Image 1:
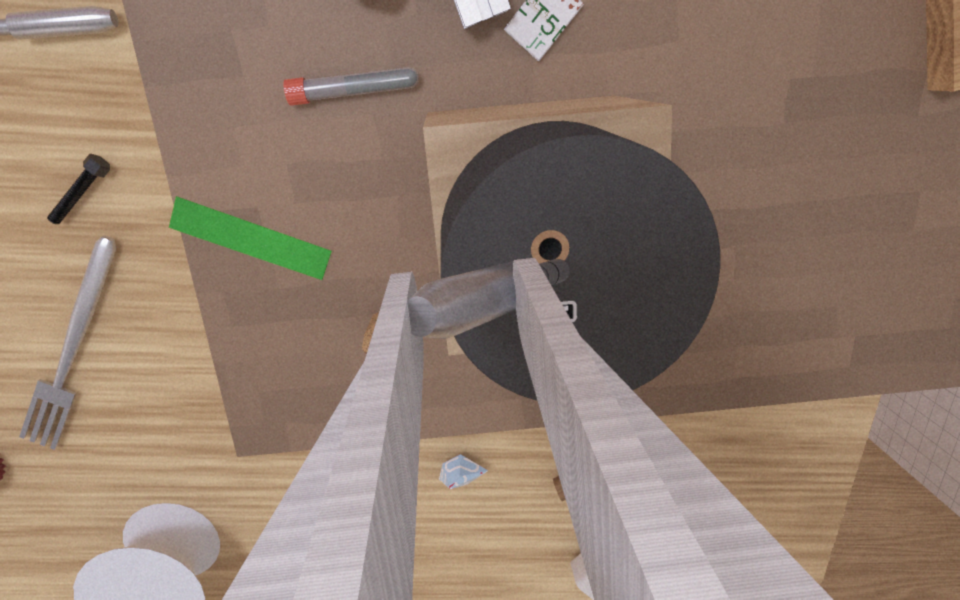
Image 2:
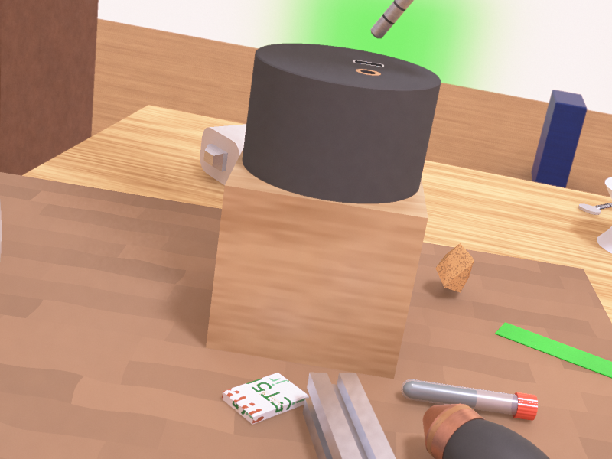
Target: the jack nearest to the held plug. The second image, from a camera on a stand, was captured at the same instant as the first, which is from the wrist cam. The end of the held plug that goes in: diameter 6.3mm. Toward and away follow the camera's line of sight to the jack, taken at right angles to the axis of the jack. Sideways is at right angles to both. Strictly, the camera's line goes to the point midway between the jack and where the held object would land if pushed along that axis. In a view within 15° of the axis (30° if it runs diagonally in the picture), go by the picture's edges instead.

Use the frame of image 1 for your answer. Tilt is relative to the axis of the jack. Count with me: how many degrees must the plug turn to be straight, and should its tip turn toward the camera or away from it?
25 degrees, toward the camera.
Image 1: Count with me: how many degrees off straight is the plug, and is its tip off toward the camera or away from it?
25 degrees, away from the camera.
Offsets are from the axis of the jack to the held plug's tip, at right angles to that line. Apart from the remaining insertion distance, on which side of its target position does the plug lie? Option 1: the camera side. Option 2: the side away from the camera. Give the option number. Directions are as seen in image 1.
2
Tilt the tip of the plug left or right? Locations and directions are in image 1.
Left
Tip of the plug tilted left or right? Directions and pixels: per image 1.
Right
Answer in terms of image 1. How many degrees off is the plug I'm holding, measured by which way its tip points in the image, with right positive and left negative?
20°
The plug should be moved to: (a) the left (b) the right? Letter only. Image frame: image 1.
b
